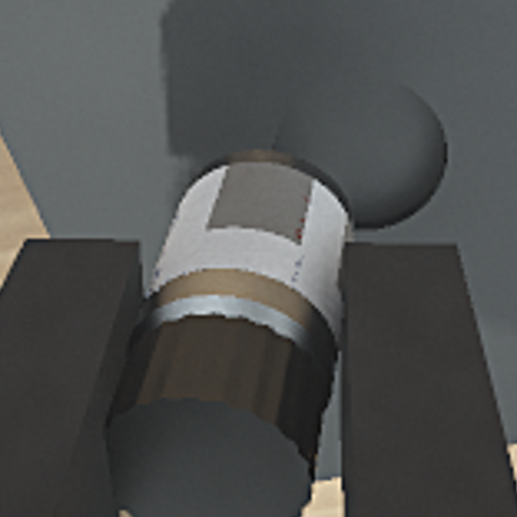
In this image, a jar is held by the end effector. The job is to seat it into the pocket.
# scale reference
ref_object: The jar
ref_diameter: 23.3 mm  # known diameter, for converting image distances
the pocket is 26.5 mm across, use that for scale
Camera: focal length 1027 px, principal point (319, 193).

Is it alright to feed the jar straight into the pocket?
Not yet. Swing the jar's rear end 4 degrees to the right and 6 degrees nearer to the camera, pivoting on its leading end. Move the jar 12.4 mm to the right. Then slide it straight in.
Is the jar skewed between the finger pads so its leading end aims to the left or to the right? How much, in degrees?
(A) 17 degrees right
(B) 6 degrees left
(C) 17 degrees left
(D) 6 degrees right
D
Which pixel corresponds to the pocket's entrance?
(360, 156)
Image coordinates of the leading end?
(269, 215)
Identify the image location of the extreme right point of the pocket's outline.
(446, 162)
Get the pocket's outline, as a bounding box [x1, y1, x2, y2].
[273, 76, 447, 230]
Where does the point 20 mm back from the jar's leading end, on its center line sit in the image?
(244, 312)
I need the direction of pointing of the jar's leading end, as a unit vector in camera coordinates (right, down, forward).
[0.11, -0.56, 0.82]
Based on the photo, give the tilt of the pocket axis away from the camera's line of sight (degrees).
27 degrees
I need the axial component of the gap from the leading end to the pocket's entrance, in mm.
20.1 mm
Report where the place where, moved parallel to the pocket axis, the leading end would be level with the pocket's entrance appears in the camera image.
(279, 149)
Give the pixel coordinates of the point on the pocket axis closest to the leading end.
(360, 223)
